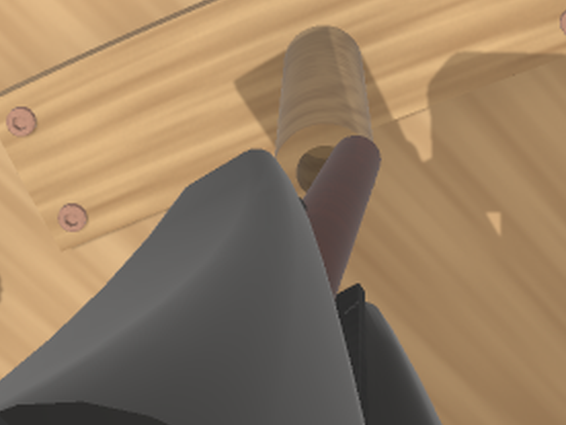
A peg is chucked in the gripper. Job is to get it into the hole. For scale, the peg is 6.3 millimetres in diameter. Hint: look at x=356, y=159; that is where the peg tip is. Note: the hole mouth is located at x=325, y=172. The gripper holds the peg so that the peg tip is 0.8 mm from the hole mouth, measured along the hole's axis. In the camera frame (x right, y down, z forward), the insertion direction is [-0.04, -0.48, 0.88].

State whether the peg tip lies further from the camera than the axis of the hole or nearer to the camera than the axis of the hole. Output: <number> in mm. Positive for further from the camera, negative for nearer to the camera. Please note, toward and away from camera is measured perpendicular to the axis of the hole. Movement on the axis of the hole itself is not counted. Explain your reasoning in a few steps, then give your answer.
Tip at x=356, y=159, hole at x=325, y=172
Gap along the axis ≈ 0.8 mm
Pushed straight in, it lands at x=356, y=157
Its miss has a component of 14.0 px nearer to the camera
Scale that way ≈ 7.32 px/mm
Offset = 14.0 / 7.32 = 1.9 mm
Final answer: -1.9
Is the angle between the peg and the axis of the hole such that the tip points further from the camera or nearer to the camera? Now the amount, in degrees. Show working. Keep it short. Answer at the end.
Tip at x=356, y=159
30 mm back along its center line: x=331, y=211
If it were straight, that would be at x=366, y=265
The difference has a component of 53.1 px nearer to the camera
At about 9.0 px/mm, that's 53.1 / 9.0 = 5.9 mm
Its tail end leans asin(5.9 / 30) = 11° that way, so its tip points further from the camera
Final answer: 11° further
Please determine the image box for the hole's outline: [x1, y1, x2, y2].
[296, 145, 354, 199]
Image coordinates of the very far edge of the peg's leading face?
x=357, y=183
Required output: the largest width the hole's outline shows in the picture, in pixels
58
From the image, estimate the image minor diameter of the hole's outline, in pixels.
54
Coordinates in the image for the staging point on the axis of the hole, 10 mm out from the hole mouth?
x=325, y=204
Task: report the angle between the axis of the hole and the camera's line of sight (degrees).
22
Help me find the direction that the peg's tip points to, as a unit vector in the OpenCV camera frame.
[0.07, -0.30, 0.95]
